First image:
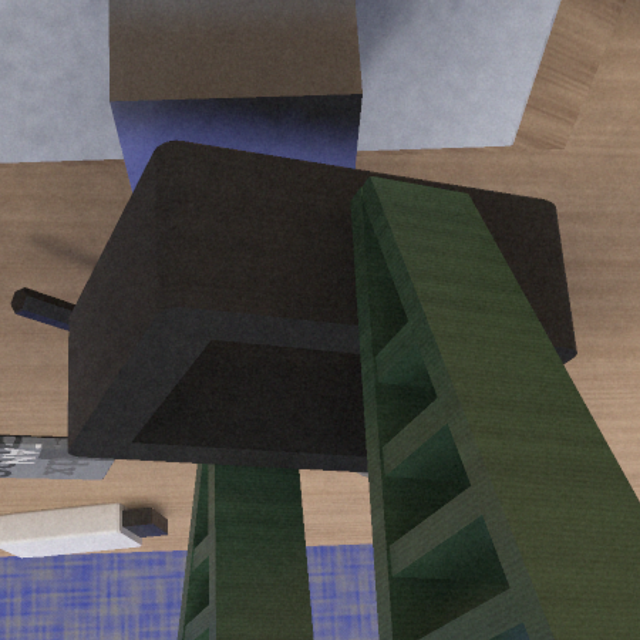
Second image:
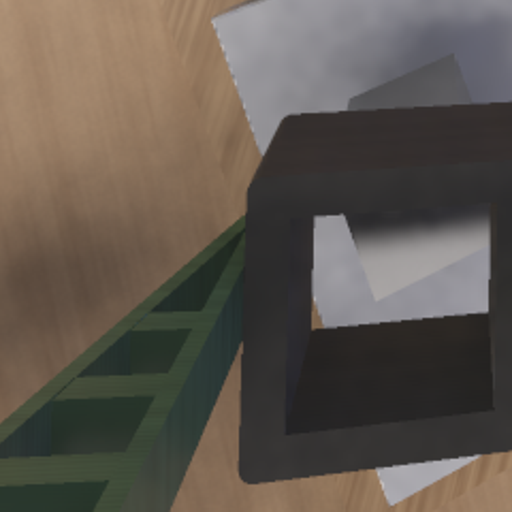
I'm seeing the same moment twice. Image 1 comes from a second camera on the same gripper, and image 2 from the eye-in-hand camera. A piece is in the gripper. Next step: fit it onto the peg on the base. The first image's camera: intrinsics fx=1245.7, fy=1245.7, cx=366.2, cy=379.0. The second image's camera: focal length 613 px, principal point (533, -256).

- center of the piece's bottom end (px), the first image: (297, 264)
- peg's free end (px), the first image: (241, 160)
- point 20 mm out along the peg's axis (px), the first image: (251, 393)
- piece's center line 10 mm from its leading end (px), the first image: (304, 383)
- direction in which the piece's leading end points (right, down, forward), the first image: [-0.07, -0.93, 0.35]
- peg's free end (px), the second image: (417, 207)
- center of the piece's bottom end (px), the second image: (403, 230)
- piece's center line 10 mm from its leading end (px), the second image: (395, 300)
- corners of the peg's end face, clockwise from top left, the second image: (329, 174), (458, 115), (502, 238), (375, 301)
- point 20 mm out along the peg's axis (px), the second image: (412, 337)
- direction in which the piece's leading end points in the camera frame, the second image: [-0.13, 0.04, 0.99]
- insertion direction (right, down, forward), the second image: [-0.16, 0.05, 0.99]
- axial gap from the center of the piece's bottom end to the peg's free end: 9.5 mm
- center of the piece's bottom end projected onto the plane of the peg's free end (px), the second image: (407, 180)
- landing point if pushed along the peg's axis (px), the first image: (291, 157)
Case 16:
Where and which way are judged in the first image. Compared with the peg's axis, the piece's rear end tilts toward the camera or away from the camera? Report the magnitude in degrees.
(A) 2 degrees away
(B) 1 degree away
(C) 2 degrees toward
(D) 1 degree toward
C
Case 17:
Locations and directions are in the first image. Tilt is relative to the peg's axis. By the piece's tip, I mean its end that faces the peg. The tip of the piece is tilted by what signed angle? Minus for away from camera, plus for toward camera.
-2°
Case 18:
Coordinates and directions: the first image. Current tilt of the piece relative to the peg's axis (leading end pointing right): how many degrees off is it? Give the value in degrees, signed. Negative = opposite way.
0
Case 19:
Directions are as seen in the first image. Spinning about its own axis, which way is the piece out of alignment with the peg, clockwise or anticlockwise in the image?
It's out clockwise.
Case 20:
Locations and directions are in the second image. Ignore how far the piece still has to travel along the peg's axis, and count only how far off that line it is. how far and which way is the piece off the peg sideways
1.7 mm left
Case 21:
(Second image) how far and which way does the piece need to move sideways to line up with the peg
1.7 mm right
